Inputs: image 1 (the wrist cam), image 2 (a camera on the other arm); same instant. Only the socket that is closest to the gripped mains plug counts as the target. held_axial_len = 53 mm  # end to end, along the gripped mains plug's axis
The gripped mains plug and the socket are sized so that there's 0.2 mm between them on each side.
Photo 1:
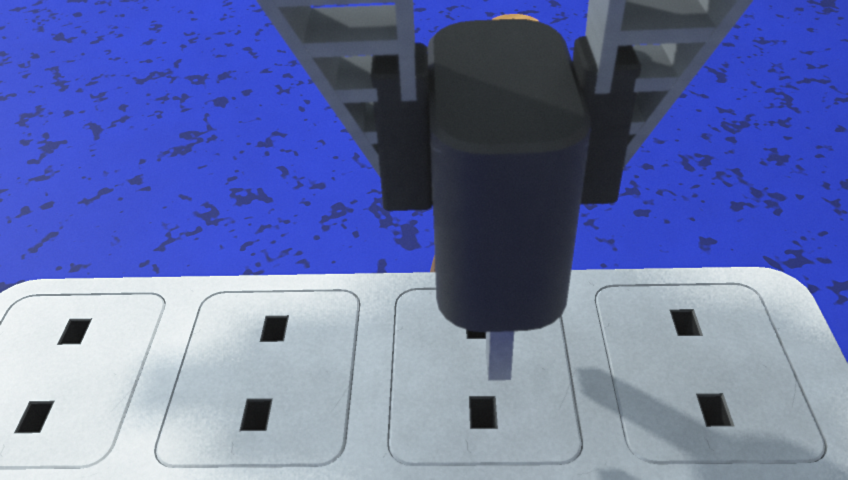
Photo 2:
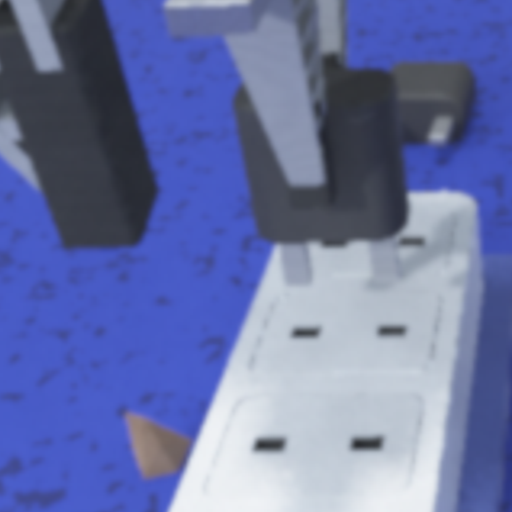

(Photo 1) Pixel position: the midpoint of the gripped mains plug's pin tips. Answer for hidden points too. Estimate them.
x=493, y=321
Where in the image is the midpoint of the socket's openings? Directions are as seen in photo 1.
x=480, y=366
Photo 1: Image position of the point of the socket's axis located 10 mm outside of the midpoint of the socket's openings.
x=481, y=333
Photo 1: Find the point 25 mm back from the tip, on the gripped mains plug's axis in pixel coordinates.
x=497, y=221
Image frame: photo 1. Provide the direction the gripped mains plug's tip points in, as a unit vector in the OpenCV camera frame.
[0.04, 0.74, 0.67]
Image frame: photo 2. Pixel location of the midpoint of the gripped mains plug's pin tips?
x=343, y=282
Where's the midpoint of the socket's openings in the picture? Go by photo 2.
x=348, y=331
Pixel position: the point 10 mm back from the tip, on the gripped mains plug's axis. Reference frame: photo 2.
x=338, y=247
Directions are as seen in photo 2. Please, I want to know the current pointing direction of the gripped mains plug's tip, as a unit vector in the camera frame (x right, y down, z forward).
[0.05, 0.84, 0.54]
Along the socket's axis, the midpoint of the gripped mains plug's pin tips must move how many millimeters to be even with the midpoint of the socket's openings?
13.3 mm
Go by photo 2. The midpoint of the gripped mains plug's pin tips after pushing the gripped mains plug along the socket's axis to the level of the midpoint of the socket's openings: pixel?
x=350, y=326
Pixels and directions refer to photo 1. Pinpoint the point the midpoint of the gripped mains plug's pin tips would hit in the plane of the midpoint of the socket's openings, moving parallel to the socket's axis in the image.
x=491, y=366
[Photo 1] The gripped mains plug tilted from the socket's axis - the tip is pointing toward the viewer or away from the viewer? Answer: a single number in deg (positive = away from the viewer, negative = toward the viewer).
0
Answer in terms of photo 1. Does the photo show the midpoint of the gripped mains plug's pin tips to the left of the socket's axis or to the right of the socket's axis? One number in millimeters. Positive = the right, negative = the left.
2.2
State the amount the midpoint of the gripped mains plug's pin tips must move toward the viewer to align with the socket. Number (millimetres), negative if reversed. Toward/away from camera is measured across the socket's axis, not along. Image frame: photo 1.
0.2
